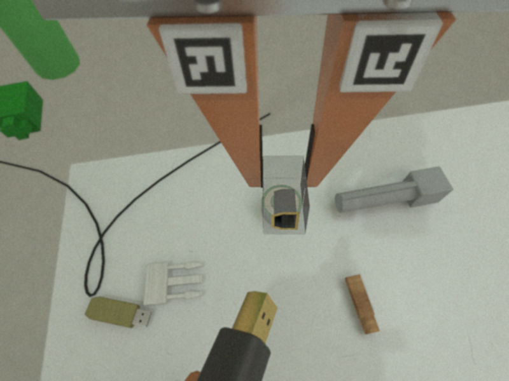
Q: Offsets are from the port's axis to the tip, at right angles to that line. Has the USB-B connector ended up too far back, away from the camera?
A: No
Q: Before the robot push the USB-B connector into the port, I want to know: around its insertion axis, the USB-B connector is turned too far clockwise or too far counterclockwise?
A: Too far counterclockwise
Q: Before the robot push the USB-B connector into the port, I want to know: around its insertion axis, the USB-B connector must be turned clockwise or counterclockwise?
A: Clockwise
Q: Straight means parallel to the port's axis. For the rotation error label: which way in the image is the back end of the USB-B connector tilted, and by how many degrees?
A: Left, 20°
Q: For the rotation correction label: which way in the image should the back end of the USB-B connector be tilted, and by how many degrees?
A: Right, 20°
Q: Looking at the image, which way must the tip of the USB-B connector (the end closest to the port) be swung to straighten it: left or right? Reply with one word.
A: left
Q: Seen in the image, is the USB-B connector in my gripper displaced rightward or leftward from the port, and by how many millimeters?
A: Leftward, 7.9 mm
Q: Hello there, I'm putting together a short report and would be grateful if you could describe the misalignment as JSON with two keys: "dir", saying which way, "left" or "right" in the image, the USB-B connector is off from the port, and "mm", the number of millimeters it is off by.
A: {"dir": "left", "mm": 7.9}
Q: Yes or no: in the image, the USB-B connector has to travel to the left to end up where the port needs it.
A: No
